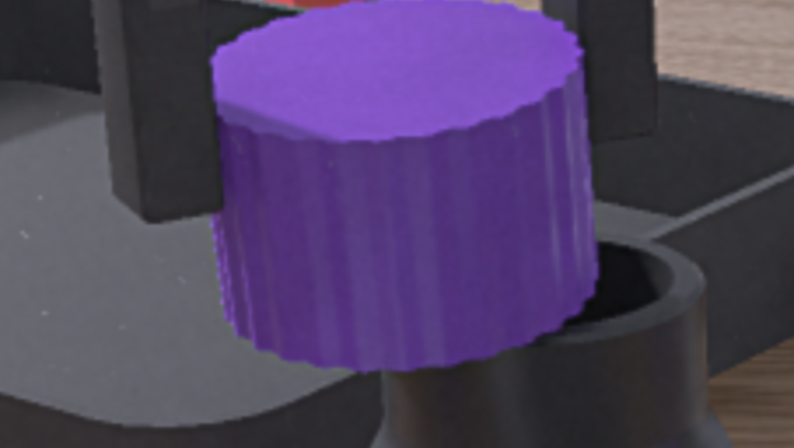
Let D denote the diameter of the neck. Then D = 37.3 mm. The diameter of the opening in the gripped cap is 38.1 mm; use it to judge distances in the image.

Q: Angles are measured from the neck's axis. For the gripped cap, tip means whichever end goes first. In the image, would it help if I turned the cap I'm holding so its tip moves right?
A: No
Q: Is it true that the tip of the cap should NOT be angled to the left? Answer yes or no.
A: no
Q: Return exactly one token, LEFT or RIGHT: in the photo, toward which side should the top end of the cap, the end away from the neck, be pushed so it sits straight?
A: RIGHT
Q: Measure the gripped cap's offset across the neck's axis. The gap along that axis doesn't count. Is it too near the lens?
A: Yes
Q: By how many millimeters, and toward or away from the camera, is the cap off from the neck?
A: 5.7 mm toward the camera.
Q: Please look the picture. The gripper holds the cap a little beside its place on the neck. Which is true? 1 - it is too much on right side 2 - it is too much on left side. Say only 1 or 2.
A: 2
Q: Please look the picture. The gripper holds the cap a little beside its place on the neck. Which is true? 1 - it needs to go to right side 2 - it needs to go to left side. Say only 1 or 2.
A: 1
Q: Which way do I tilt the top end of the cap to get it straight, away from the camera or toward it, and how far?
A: Away from the camera, 5 degrees
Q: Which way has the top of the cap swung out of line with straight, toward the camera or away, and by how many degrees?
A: Toward the camera, 5°
